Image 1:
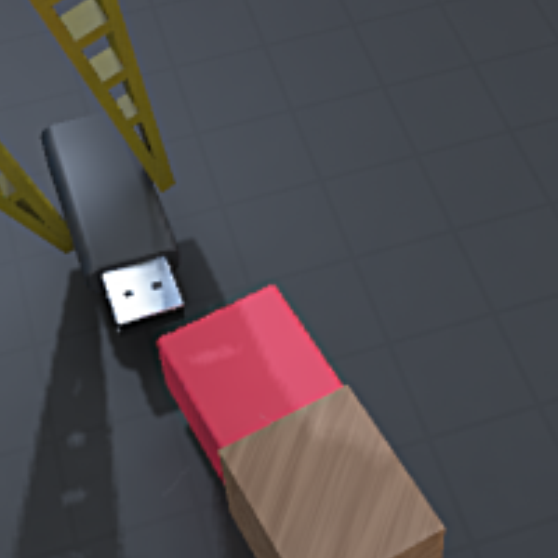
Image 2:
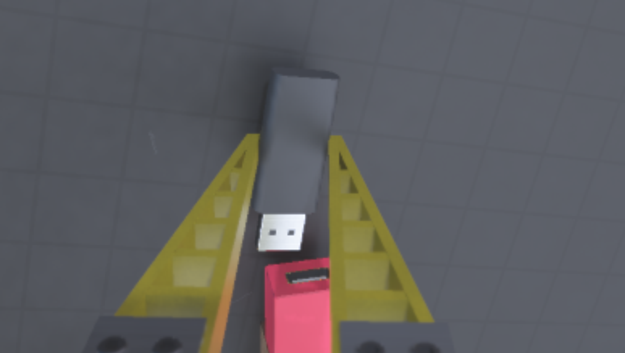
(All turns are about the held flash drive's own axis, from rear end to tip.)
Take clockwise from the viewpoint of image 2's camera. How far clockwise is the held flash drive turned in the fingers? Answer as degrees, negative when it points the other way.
-17
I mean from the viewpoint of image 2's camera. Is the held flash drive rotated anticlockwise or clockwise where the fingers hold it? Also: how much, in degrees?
17° anticlockwise
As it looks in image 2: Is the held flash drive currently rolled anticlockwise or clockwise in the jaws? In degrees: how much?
17° anticlockwise
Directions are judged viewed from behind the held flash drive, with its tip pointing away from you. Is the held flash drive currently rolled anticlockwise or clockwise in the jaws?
anticlockwise
